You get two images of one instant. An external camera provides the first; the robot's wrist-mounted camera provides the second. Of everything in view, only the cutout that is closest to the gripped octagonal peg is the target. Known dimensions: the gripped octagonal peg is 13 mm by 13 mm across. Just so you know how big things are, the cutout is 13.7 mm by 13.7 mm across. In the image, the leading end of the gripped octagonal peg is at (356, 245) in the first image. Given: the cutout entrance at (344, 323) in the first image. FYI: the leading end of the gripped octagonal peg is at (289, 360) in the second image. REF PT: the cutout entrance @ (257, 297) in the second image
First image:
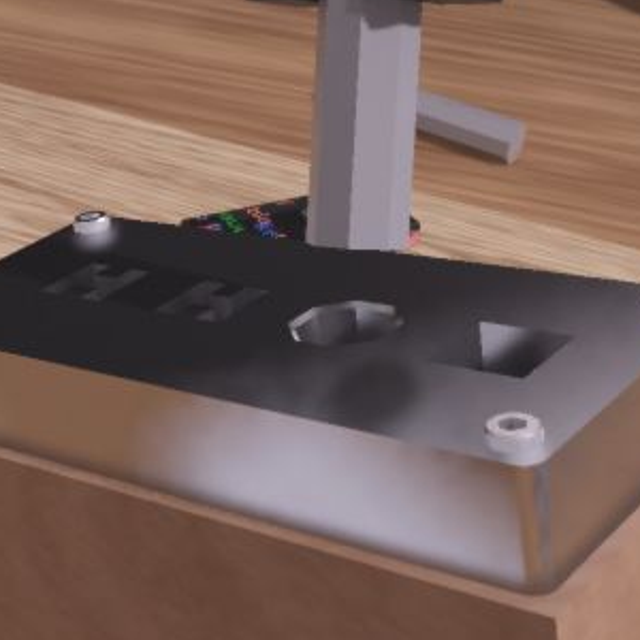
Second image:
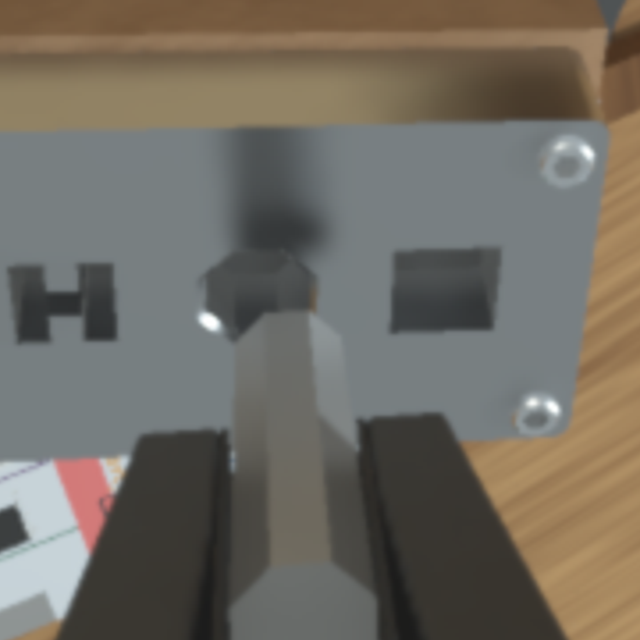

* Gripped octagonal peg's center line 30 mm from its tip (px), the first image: (368, 27)
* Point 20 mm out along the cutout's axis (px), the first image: (328, 191)
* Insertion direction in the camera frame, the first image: [0.18, 0.93, 0.32]
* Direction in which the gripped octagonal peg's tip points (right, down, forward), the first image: [-0.04, 1.00, 0.09]
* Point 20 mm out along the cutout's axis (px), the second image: (262, 405)
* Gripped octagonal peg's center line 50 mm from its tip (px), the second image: (301, 574)
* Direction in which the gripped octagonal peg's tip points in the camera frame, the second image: [-0.12, -0.29, 0.95]
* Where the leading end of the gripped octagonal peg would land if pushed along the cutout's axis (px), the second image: (285, 296)
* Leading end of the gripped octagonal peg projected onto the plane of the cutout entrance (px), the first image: (365, 326)
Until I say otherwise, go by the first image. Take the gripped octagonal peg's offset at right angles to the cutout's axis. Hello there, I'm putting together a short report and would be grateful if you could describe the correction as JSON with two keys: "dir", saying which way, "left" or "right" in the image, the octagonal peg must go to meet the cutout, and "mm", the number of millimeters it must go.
{"dir": "left", "mm": 3}
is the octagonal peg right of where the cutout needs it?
yes
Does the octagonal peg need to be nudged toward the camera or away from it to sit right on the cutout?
Away from it
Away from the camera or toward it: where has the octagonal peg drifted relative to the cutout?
Toward it
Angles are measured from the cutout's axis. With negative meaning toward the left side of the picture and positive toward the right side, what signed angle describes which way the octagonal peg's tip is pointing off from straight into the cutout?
-10°
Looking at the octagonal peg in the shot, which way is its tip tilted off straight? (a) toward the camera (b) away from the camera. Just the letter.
a
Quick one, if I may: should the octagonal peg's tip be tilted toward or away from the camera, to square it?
Away
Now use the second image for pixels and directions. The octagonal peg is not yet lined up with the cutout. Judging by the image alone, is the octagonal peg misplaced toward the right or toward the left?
Toward the right
